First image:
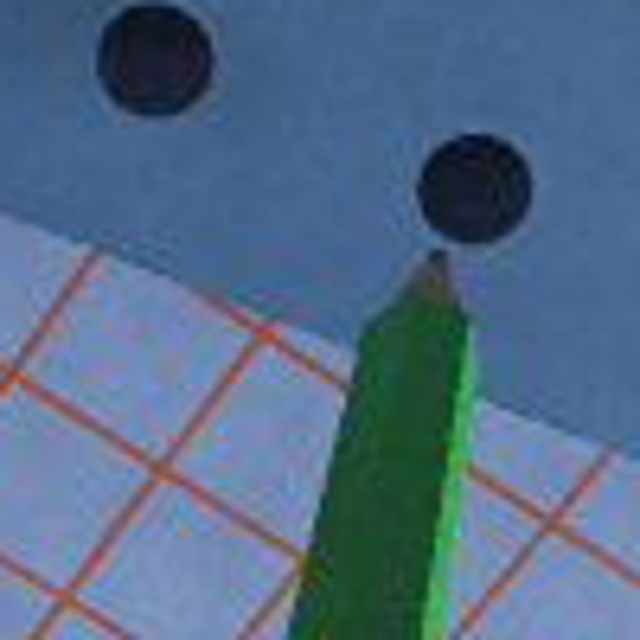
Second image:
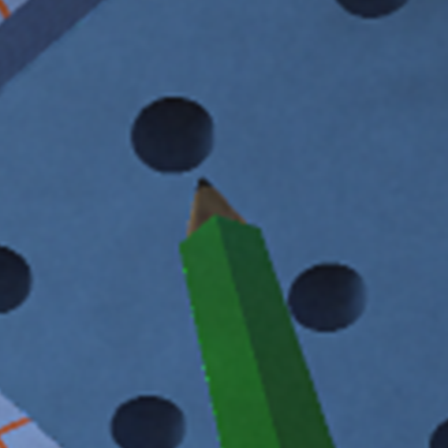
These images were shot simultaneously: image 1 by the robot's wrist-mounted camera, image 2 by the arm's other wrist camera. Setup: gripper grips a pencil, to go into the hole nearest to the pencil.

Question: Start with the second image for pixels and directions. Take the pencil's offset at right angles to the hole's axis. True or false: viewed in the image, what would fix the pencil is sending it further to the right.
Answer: False
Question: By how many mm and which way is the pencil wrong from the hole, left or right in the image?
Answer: 3 mm right
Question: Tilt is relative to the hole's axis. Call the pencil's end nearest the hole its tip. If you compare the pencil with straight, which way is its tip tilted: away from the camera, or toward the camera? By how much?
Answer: Away from the camera, 5 degrees
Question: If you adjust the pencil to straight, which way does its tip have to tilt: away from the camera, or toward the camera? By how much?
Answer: Toward the camera, 5 degrees
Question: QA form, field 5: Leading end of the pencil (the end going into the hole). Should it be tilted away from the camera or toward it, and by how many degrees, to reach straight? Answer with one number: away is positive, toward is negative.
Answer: -5°
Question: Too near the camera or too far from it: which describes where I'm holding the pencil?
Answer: Too near the camera.
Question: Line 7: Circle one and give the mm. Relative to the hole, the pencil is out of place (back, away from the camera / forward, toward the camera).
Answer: Forward, toward the camera, 3 mm
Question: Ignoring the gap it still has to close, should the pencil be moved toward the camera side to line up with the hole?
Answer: No
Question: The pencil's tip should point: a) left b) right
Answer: b
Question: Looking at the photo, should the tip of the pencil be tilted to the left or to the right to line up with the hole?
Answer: To the right.
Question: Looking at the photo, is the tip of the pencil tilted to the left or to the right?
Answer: To the left.
